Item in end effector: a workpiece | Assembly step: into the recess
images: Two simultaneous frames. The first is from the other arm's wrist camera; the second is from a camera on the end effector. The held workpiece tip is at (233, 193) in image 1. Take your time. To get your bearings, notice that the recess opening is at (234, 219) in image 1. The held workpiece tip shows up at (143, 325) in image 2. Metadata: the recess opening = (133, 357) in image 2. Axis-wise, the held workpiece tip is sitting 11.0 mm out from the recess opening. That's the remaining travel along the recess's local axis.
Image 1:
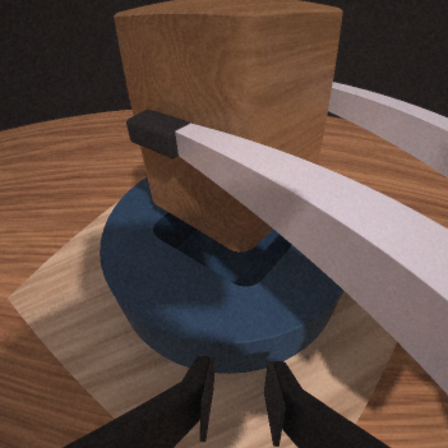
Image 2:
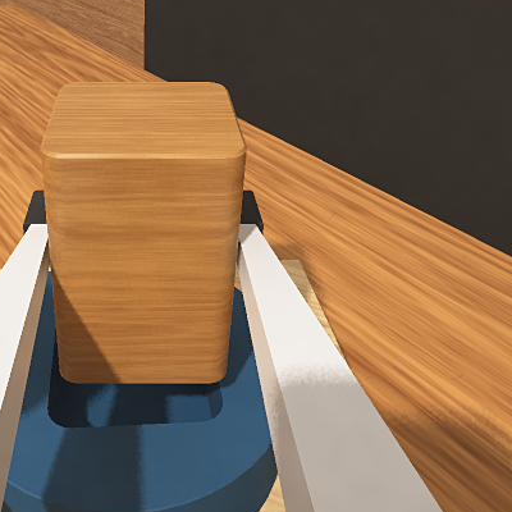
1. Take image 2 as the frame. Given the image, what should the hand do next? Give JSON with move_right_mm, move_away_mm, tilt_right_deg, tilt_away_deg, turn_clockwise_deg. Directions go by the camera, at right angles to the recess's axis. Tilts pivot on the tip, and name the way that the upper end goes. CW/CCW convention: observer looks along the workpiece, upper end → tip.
{"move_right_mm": -3.4, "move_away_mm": -3.3, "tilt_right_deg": 0, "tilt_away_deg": 0, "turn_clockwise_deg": -3}
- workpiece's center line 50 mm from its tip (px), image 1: (231, 77)
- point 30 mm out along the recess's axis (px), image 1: (234, 161)
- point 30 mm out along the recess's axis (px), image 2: (132, 286)
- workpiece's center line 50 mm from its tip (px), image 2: (143, 195)
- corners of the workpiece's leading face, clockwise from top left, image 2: (76, 278), (209, 279), (225, 383), (60, 383)
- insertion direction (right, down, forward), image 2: [0.00, 0.88, 0.48]
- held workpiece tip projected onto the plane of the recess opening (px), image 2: (143, 350)
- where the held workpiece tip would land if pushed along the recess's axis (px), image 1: (233, 212)
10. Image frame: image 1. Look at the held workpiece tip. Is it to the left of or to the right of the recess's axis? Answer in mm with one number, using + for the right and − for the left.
0
